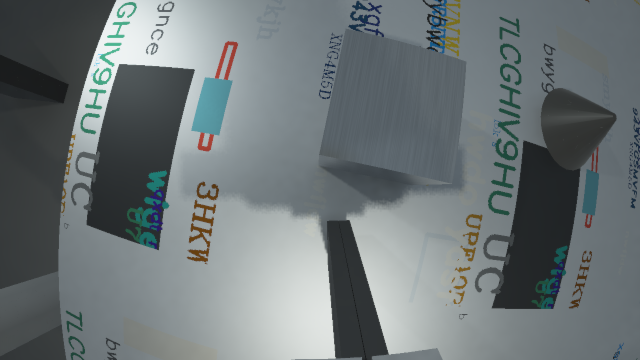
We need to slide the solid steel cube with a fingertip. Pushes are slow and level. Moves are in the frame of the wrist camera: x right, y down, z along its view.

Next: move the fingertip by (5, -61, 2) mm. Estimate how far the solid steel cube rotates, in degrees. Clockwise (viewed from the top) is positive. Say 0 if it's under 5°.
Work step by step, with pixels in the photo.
The push goes from (338, 241) to (349, 117).
In the photo, it goes mostly up.
The center of mass is at (385, 117). Projected to the push's height, it's at (378, 125).
The push's line passes left of the center of mass.
Pushing up, left of the center of mass, turns it clockwise.
Answer: 38
